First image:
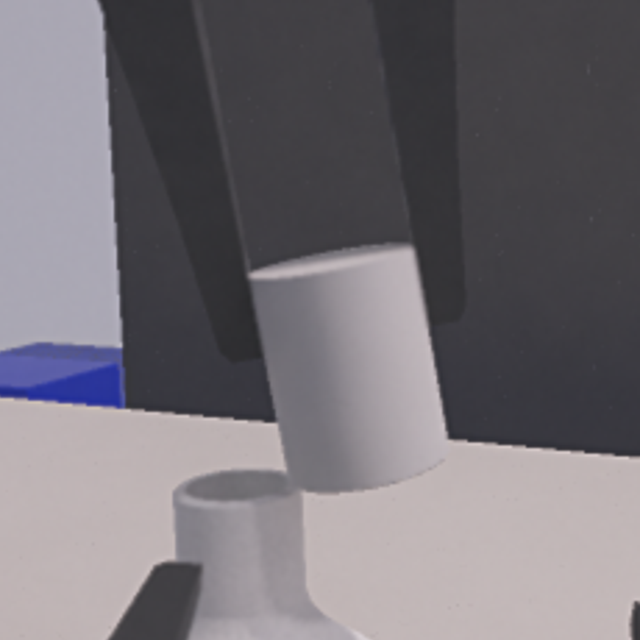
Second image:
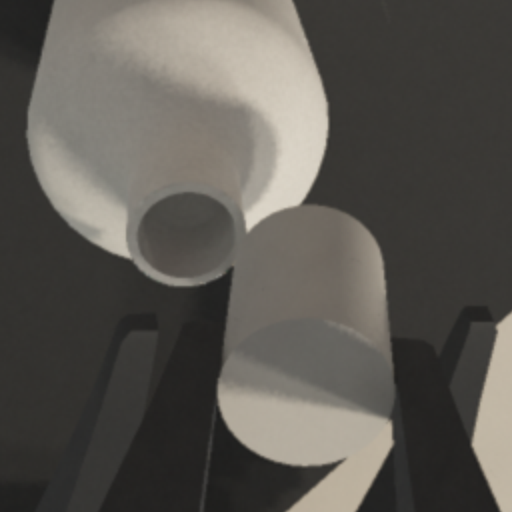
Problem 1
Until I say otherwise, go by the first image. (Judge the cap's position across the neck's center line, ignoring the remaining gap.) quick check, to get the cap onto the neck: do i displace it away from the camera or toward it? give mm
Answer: away from the camera, 4.2 mm
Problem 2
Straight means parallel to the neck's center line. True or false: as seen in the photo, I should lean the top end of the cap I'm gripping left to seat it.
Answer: False
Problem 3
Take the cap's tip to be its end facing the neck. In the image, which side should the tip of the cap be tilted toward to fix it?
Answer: Left
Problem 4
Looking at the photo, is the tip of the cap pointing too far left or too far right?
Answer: It's pointing too far right.
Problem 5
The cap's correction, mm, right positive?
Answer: -17.6 mm
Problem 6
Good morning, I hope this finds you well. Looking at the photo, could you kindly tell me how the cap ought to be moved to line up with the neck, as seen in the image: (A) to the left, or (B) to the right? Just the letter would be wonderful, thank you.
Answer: A
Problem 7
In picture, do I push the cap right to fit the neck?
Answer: No
